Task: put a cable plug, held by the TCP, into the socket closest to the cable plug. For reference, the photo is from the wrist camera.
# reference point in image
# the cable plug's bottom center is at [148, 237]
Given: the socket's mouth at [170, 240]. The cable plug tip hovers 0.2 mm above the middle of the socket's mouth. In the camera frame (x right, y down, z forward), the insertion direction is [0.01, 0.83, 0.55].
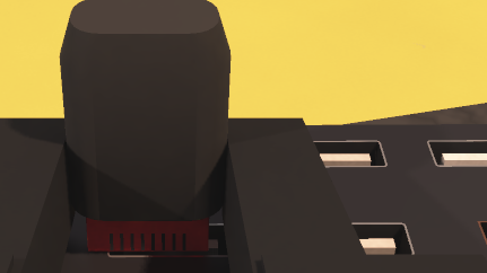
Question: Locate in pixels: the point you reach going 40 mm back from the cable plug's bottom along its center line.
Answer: [144, 16]

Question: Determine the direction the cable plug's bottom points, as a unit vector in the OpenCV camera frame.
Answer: [0.00, 0.84, 0.55]

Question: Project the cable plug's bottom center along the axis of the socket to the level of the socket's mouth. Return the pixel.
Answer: [148, 238]

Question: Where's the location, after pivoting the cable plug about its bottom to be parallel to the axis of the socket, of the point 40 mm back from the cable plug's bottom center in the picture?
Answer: [142, 17]

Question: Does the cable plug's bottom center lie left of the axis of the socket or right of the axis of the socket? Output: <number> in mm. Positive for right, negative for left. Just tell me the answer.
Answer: -3

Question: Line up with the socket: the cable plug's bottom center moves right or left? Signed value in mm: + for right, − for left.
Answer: 3

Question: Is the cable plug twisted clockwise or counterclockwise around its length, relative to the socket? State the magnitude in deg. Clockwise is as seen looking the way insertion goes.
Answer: 0 degrees

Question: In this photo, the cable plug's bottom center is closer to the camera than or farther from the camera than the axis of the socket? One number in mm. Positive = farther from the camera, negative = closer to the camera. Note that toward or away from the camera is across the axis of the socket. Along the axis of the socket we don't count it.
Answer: 0

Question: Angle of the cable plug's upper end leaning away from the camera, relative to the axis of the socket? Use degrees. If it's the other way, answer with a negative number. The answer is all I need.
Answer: 0
